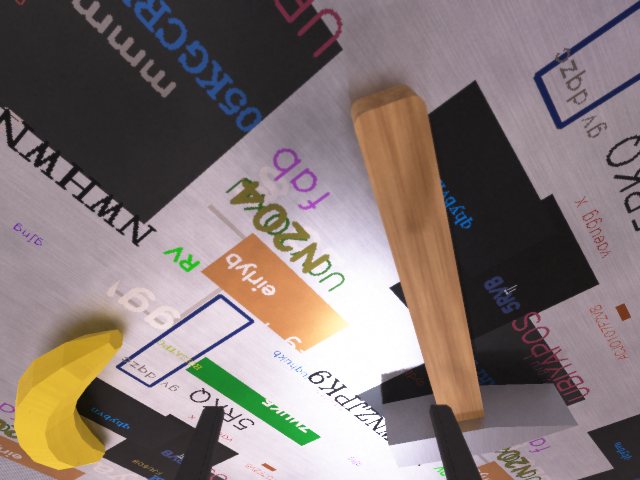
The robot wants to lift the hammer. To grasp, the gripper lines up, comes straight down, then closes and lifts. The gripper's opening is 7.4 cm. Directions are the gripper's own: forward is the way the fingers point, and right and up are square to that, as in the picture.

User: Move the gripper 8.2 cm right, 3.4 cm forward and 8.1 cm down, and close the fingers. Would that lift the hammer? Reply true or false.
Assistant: false

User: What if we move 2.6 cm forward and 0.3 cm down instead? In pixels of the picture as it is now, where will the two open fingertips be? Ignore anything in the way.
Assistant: (239, 356) and (413, 355)

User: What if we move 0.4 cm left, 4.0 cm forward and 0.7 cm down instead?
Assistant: (237, 338) and (397, 337)
